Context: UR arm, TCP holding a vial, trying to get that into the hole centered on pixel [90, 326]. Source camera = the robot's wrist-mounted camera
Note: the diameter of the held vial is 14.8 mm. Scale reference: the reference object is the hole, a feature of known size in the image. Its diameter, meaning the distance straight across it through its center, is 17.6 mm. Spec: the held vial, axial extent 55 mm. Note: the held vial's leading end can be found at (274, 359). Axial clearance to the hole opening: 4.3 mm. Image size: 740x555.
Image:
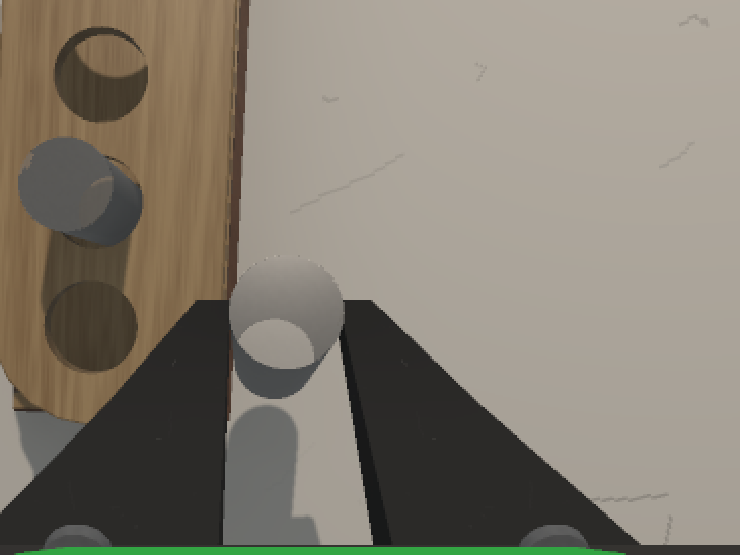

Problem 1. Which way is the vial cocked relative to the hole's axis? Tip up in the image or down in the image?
Down
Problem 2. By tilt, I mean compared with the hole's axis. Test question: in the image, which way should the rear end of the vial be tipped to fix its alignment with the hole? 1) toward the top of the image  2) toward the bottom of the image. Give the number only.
2
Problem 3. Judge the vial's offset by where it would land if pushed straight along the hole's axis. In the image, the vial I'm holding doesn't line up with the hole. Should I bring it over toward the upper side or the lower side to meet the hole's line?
upper
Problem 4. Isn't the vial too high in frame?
No
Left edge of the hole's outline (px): (44, 326)
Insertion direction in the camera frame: [0.00, -0.05, 1.00]
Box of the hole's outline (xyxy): [44, 280, 137, 373]
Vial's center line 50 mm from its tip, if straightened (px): (283, 387)
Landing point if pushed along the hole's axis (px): (273, 357)
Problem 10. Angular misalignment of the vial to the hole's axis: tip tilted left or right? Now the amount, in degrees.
0 degrees
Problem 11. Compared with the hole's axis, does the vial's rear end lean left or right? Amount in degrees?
0 degrees
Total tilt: 11 degrees
